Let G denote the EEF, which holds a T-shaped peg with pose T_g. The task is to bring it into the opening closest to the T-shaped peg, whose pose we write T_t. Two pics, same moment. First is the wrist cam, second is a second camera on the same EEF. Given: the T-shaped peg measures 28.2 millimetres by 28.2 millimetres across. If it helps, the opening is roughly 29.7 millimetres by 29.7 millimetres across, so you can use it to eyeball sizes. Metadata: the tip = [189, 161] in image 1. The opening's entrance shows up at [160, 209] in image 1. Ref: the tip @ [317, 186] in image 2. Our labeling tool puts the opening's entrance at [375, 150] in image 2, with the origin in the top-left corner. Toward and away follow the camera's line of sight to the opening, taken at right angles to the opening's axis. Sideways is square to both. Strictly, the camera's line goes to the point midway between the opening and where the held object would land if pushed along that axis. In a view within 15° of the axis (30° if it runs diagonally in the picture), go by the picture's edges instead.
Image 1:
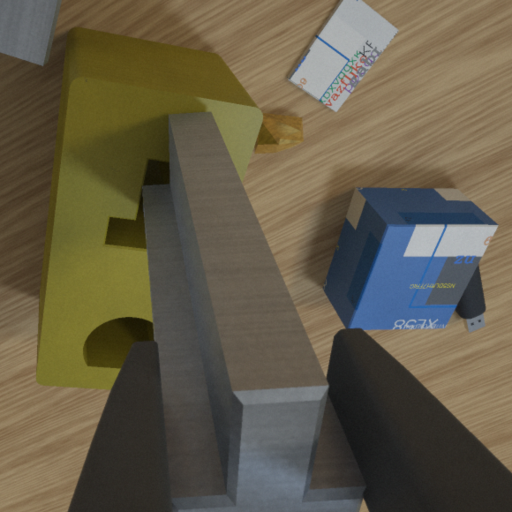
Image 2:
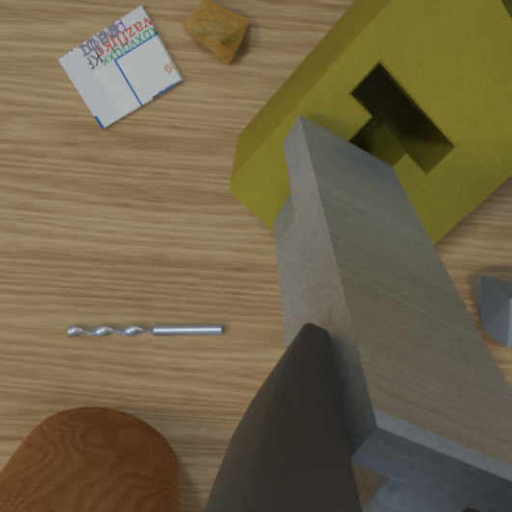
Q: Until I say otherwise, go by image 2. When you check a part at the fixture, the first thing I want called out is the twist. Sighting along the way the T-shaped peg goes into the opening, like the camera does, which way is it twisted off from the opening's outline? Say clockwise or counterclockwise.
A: counterclockwise
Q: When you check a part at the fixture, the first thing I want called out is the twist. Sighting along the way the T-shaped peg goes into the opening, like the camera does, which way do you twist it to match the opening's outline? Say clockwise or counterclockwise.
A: clockwise
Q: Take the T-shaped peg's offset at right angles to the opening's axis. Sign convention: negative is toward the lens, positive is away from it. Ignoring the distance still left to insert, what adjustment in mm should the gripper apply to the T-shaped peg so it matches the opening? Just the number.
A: -2.0
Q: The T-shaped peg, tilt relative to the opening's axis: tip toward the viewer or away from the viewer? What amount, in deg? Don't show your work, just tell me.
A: 5° toward
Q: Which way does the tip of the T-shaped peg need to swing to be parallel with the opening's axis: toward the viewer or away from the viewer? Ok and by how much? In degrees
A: 5° away
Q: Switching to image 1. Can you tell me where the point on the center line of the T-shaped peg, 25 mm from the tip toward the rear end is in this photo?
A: [199, 197]
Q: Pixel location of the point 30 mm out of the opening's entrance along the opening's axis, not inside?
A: [174, 262]
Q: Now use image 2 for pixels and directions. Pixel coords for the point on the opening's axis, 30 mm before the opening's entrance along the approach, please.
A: [394, 184]
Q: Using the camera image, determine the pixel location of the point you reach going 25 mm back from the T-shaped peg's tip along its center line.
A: [327, 226]
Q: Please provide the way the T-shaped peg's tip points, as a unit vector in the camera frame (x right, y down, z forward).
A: [-0.04, -0.61, 0.79]
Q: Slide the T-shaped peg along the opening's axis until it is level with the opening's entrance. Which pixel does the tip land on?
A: [317, 184]
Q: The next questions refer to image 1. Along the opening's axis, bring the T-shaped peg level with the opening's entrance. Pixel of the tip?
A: [188, 159]
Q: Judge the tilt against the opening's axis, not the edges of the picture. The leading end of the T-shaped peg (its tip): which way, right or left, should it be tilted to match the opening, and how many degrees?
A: Left, 3°
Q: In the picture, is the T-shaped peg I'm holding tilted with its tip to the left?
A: No
